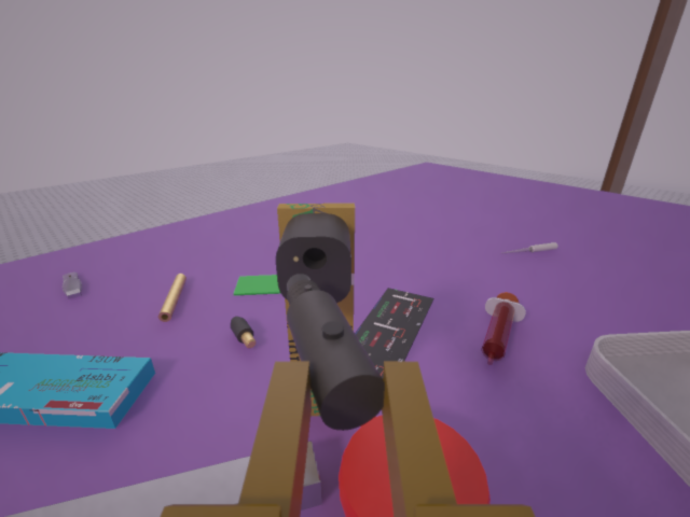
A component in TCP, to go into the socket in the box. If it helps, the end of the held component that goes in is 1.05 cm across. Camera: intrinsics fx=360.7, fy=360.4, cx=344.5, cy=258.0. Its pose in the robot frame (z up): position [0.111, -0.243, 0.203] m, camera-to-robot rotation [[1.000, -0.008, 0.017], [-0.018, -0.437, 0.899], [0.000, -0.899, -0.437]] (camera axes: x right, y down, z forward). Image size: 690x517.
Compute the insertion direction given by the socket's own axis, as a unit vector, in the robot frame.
[0.00, 1.00, 0.00]

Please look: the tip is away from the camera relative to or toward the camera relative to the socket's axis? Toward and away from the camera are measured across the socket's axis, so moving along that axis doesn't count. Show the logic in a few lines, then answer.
Tip at (298, 284), socket at (314, 258)
Gap along the axis ≈ 12.0 mm
Pushed straight in, it lands at (301, 271)
Its miss has a component of 14.3 px away from the camera
Scale that way ≈ 2.0 px/mm
Offset = 14.3 / 2.0 = 7.2 mm
Answer: Away

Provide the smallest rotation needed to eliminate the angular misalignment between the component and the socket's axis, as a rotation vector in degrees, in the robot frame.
[0, 0, -18]

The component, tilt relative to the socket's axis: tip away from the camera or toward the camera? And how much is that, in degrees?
Away, 4°

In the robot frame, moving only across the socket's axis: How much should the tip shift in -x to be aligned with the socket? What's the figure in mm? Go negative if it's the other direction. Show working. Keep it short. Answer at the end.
Move right ≈ 4.9 mm, along [0.98, 0.00, -0.19]
Move away from the camera ≈ -7.2 mm, along [-0.19, 0.00, -0.98]
x: 4.9 × 0.98 + -7.2 × -0.19 = 6.2 mm
Answer: -6.2

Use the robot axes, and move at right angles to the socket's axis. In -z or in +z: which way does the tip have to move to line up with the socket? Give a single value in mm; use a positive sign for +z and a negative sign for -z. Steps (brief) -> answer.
Move right ≈ 4.9 mm, along [0.98, 0.00, -0.19]
Move away from the camera ≈ -7.2 mm, along [-0.19, 0.00, -0.98]
z: 4.9 × -0.19 + -7.2 × -0.98 = 6.1 mm
Answer: 6.1

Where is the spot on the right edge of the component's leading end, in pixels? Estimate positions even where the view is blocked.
(310, 284)

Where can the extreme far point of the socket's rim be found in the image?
(312, 269)
